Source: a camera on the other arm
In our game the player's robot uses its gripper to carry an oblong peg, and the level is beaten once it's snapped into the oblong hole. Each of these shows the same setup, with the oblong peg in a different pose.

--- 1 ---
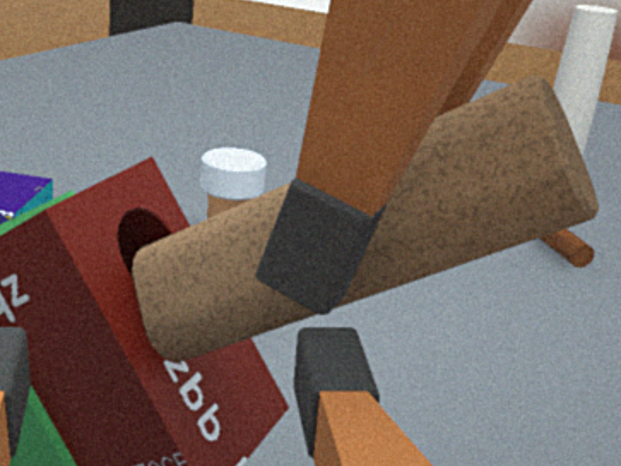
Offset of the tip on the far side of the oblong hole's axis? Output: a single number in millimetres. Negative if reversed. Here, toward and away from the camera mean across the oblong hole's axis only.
-6

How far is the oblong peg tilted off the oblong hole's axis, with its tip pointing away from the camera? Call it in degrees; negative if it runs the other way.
-4.5

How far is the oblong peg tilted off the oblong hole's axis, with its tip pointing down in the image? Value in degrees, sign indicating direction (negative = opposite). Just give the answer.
-1.8
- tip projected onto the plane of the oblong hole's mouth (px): (156, 306)

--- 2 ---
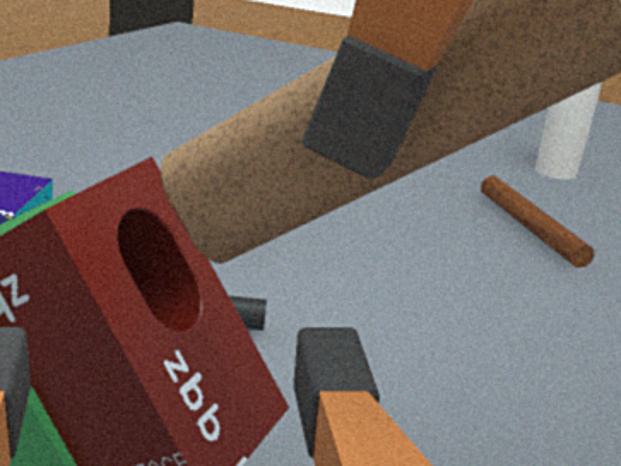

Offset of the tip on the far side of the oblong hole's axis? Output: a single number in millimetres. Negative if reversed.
-1

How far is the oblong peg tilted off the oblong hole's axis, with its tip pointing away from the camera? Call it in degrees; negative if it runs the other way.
-6.1

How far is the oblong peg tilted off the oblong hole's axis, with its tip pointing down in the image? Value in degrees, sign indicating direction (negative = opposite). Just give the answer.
1.0
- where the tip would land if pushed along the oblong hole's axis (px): (141, 236)

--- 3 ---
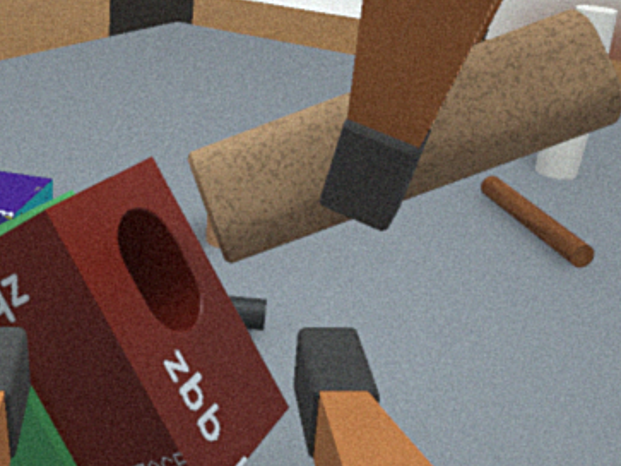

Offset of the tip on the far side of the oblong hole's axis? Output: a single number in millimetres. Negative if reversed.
4

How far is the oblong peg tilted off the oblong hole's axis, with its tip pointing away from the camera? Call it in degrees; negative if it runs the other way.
-32.5
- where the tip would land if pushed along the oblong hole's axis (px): (158, 233)
